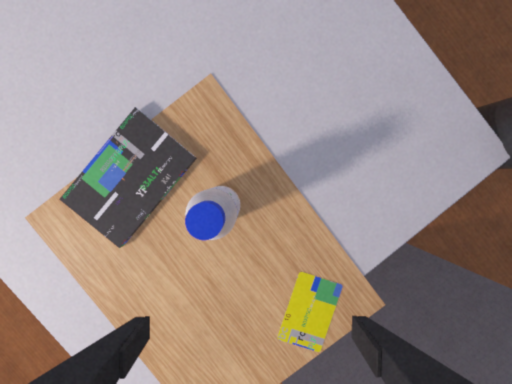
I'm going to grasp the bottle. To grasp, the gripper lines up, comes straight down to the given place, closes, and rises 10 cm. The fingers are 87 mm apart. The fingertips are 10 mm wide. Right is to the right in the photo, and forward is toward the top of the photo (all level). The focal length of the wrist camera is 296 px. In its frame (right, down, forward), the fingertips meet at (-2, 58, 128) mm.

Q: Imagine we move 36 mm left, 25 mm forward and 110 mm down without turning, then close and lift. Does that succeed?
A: Yes

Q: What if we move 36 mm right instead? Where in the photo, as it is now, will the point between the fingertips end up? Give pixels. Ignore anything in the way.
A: (334, 325)

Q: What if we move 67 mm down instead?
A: (251, 275)

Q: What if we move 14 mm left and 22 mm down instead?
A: (223, 304)
